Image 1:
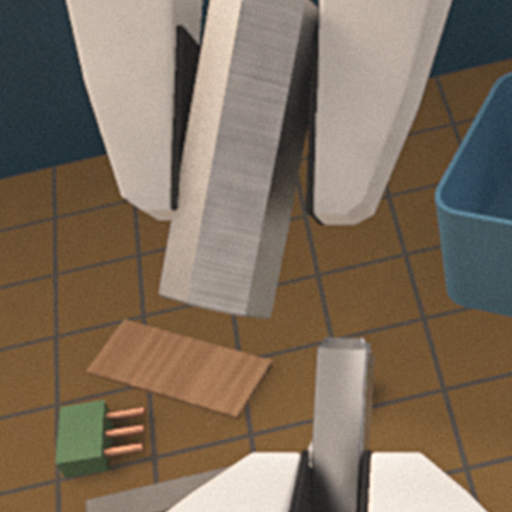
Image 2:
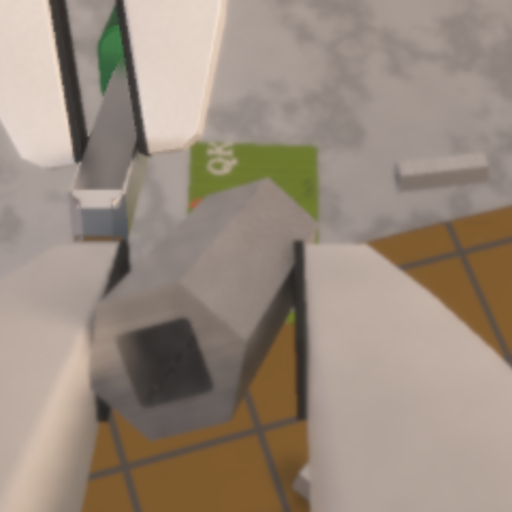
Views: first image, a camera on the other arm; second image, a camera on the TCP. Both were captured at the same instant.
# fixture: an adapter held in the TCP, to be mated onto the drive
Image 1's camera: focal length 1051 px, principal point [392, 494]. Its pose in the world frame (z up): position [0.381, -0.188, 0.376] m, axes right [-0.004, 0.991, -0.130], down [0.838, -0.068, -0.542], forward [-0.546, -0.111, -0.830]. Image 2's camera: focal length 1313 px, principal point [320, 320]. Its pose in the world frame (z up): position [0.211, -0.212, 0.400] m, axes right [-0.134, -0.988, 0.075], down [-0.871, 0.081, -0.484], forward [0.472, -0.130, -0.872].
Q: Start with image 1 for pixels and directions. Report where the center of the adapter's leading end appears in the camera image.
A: [214, 308]
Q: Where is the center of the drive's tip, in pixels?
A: [347, 340]
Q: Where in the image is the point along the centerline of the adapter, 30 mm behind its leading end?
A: [259, 67]
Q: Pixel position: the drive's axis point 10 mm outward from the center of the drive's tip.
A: [351, 260]
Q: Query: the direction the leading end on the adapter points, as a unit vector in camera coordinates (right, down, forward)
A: [-0.22, 0.96, 0.19]
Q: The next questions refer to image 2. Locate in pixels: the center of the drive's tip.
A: [97, 221]
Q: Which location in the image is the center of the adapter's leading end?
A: [256, 240]
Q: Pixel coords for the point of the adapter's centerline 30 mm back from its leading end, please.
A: [188, 331]
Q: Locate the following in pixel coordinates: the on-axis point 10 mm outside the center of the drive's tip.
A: [85, 260]
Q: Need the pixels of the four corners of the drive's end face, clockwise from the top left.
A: [71, 200], [119, 200], [122, 243], [75, 243]
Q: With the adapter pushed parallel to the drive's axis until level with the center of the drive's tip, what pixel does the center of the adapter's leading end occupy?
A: [257, 227]
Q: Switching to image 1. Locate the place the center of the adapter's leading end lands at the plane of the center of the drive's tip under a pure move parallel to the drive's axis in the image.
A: [213, 335]
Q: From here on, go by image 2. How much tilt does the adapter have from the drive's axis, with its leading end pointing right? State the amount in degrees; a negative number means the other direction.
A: 12
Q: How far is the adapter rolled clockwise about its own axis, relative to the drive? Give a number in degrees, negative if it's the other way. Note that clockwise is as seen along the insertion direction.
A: -19
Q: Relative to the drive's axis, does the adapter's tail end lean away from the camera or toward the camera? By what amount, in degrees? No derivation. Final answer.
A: Toward, 6 degrees
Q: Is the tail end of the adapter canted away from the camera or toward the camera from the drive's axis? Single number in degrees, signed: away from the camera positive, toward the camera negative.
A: -6
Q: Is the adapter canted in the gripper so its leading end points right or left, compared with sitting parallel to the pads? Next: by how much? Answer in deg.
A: Right, 11 degrees
